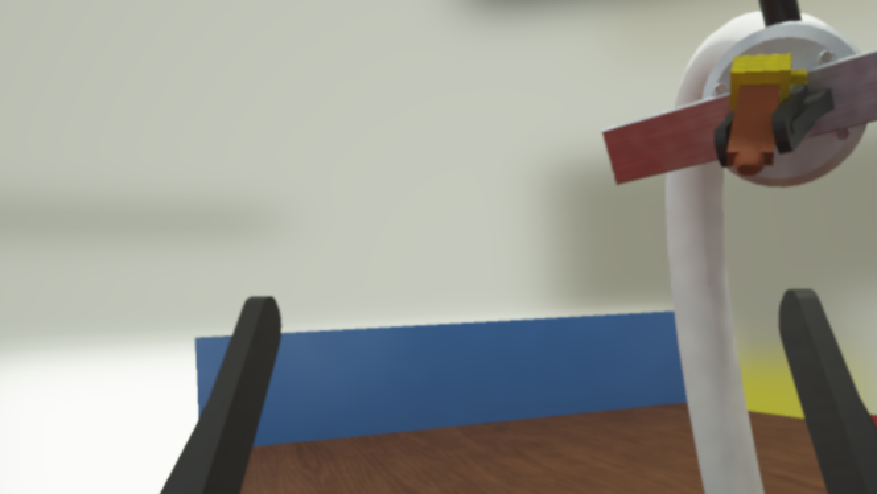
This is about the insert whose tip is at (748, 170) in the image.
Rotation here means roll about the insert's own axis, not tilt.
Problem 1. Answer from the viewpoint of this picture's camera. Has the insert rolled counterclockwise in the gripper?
No

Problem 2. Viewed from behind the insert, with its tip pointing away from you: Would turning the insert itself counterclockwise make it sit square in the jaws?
No

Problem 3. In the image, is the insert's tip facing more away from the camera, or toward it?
Toward
